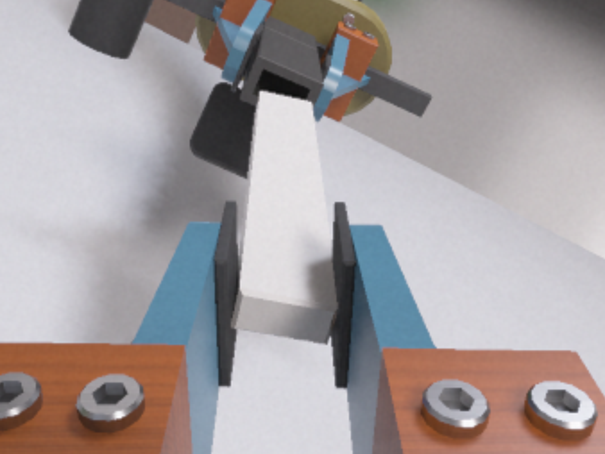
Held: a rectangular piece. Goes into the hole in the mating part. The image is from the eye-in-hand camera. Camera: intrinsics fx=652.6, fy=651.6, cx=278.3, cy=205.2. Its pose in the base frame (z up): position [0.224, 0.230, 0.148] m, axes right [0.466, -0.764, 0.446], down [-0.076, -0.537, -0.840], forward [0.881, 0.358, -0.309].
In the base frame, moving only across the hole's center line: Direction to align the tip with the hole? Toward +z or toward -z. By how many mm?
-z, 3 mm
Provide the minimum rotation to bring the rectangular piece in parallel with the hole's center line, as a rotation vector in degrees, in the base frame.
[0, 0, -1]
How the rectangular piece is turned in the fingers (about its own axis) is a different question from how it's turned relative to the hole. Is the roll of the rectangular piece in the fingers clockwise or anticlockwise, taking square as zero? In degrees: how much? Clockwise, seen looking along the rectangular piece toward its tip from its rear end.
Clockwise, 12°
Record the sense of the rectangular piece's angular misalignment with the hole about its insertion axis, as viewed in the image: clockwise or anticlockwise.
anticlockwise
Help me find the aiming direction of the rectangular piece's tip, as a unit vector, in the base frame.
[0.83, 0.55, 0.09]
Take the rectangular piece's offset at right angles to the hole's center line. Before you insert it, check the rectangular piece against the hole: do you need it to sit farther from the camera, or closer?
Farther
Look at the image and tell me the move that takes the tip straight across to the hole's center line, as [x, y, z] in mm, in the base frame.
[0.4, -0.2, -2.5]
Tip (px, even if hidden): x=283, y=107
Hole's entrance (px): x=281, y=91
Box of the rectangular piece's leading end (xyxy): [258, 93, 308, 122]
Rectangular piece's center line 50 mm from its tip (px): x=283, y=182
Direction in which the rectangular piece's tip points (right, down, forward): [0.00, -0.44, 0.90]
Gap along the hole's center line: 25 mm
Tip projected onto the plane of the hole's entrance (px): x=283, y=83
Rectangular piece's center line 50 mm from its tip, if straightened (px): x=281, y=181
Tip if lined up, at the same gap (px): x=280, y=116
